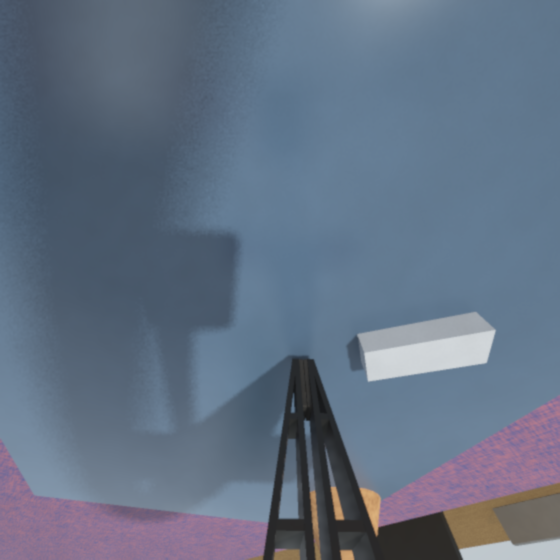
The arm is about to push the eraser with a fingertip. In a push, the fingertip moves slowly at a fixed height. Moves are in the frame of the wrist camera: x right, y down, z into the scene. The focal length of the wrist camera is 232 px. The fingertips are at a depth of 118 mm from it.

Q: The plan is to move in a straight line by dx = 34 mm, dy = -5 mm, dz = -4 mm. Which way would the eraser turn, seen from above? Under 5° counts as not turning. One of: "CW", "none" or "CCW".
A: none

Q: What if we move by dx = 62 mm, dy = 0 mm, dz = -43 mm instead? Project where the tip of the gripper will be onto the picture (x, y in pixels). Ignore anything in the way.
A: (505, 415)

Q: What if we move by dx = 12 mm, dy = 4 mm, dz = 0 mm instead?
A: (325, 374)

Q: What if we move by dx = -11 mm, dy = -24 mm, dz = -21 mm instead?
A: (281, 326)

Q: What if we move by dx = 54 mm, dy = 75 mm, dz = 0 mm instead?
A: (409, 513)
